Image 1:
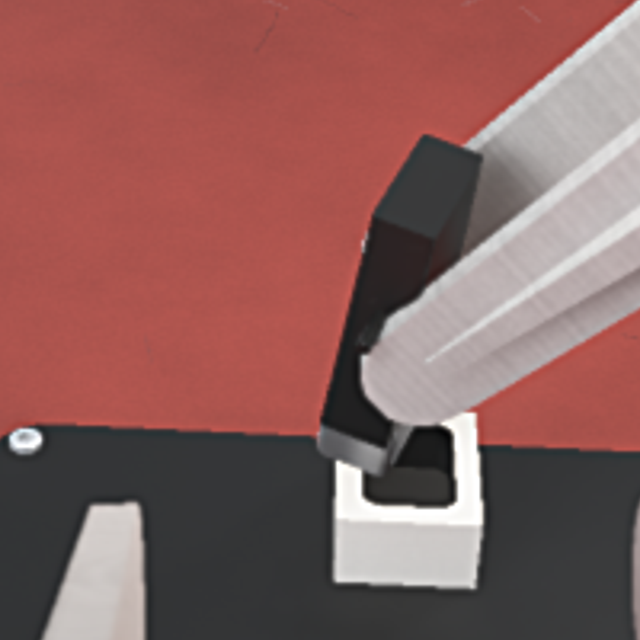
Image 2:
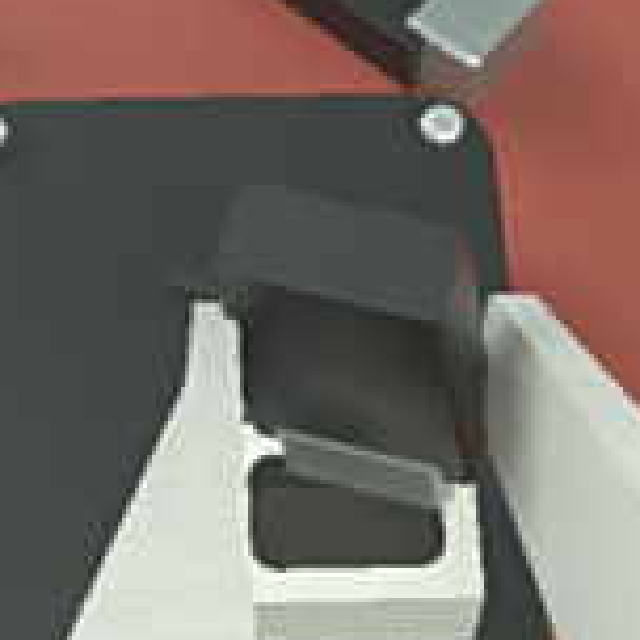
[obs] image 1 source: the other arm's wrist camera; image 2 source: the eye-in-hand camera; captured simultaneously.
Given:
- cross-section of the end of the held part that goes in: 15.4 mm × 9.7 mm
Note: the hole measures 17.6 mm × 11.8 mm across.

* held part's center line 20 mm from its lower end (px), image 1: (398, 310)
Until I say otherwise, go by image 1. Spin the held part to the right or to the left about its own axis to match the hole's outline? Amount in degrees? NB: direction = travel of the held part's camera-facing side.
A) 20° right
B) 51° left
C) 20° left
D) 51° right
A
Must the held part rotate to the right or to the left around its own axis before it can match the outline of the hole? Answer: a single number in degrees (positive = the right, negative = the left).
20
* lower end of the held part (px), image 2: (380, 445)
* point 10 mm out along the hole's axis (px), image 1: (414, 398)
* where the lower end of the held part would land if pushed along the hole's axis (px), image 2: (378, 459)
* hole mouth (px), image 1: (408, 464)
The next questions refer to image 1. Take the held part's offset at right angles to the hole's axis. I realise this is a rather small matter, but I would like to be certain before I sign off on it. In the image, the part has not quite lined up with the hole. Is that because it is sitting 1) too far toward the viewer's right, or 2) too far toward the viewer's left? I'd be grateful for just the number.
2
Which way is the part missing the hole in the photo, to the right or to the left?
It's missing it to the left.
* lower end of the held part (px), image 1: (370, 429)
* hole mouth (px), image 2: (345, 509)
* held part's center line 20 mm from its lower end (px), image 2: (360, 356)
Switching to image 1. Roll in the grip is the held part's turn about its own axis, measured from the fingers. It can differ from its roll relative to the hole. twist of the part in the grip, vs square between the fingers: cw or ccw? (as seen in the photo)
cw
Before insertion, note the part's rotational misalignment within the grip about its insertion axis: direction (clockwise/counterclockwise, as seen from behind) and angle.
Clockwise, 19°
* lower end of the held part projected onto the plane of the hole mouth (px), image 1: (368, 446)
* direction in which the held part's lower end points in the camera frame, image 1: [-0.14, 0.67, 0.72]
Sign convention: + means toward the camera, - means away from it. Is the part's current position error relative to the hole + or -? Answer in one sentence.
The error is -.
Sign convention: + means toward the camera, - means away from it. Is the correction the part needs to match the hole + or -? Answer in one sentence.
The correction is +.
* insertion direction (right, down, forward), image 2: [-0.01, 0.52, 0.85]
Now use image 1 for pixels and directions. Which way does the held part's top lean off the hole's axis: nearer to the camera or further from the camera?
nearer
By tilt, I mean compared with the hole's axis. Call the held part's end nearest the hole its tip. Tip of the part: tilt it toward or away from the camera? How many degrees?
Toward, 8°
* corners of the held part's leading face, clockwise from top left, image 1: (357, 380), (423, 406), (383, 479), (315, 452)
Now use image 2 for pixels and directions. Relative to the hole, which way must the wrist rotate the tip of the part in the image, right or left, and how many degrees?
Left, 7 degrees
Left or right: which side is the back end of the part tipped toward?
Left
